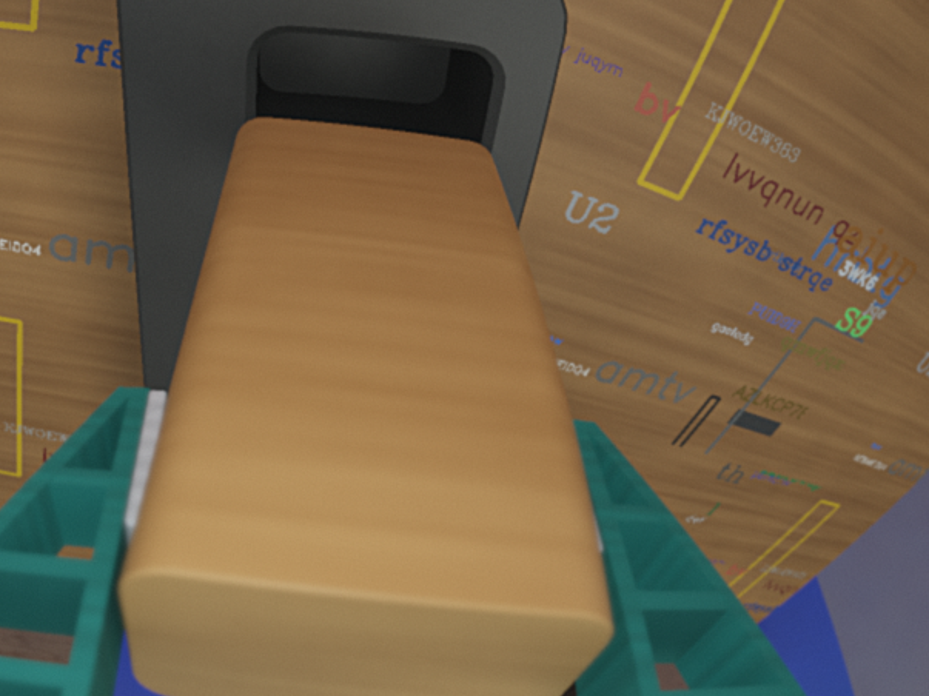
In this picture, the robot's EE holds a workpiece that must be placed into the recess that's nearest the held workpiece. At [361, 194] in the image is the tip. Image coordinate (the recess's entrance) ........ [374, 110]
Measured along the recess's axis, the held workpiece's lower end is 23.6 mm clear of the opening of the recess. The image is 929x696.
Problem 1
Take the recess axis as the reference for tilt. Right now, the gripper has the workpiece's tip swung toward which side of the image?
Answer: Right

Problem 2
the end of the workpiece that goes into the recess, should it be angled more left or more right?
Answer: left

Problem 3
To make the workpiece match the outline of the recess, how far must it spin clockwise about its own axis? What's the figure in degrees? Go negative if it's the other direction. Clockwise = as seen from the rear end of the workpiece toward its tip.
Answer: 0

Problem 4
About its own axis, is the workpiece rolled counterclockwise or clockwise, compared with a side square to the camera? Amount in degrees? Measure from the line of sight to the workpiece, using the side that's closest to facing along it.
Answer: Clockwise, 9°

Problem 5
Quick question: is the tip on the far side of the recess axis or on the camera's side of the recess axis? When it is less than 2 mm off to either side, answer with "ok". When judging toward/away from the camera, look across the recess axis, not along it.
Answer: Far side

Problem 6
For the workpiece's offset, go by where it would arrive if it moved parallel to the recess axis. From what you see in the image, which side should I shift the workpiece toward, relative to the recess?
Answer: The right

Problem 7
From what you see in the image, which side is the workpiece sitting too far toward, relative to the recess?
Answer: The left

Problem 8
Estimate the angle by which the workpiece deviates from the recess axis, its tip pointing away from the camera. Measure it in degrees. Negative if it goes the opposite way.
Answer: 1

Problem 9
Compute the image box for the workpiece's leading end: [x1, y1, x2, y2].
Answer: [233, 114, 498, 271]

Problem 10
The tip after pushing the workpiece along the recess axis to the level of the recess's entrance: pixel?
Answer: [351, 137]

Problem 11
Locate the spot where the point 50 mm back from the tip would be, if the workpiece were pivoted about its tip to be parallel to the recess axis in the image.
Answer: [388, 395]
